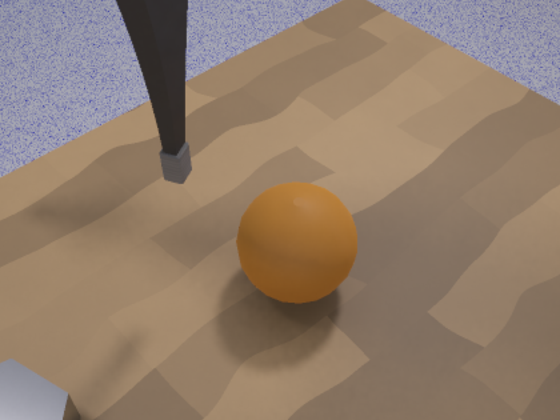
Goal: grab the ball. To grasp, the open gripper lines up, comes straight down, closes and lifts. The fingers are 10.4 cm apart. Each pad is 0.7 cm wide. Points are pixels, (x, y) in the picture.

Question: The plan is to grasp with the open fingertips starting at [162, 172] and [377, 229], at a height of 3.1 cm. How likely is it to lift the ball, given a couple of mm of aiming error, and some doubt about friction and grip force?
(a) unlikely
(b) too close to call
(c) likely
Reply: b
